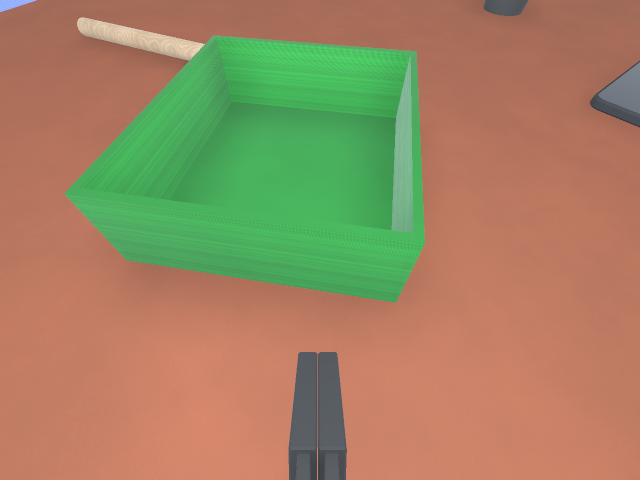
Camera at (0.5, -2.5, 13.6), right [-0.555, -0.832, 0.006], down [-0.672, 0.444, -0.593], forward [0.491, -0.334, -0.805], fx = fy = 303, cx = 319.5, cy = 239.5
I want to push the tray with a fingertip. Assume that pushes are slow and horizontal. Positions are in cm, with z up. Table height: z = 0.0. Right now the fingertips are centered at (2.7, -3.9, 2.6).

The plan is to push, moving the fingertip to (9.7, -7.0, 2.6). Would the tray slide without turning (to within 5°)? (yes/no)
yes

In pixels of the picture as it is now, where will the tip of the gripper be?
(292, 207)
